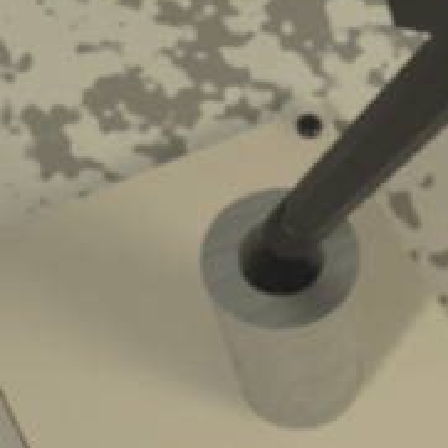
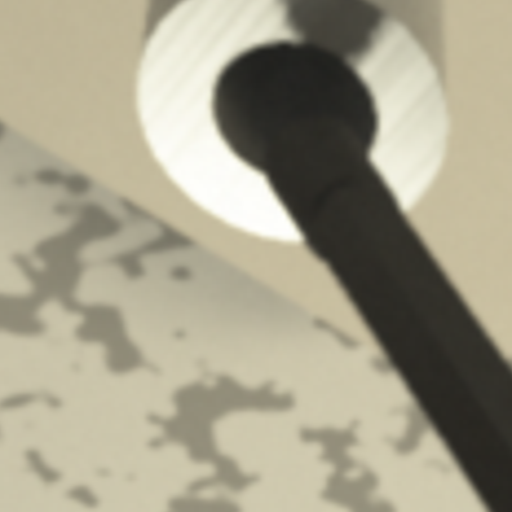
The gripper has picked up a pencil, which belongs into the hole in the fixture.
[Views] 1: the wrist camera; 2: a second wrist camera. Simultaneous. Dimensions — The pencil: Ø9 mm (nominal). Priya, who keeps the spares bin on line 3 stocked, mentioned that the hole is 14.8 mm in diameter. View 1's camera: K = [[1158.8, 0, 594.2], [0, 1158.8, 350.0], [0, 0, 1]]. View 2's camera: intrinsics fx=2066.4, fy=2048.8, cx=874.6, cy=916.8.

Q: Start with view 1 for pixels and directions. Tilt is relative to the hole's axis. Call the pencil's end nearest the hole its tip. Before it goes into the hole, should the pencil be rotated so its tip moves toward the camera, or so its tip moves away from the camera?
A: It should be rotated so its tip moves toward the camera.
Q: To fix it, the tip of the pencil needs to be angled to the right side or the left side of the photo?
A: It needs to be angled to the right side.
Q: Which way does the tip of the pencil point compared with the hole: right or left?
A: Left
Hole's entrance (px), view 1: x=281, y=256
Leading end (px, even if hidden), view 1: x=288, y=235
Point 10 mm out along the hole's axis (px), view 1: x=276, y=231
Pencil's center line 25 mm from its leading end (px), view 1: x=336, y=186
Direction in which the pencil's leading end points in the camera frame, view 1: [-0.51, 0.21, 0.83]
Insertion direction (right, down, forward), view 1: [-0.17, 0.35, 0.92]
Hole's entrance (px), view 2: x=295, y=115
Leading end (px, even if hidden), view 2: x=308, y=157
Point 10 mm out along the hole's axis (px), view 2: x=293, y=180
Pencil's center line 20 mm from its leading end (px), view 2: x=395, y=286
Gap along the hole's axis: 7.9 mm
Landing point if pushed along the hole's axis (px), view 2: x=310, y=106
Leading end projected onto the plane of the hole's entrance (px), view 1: x=291, y=255
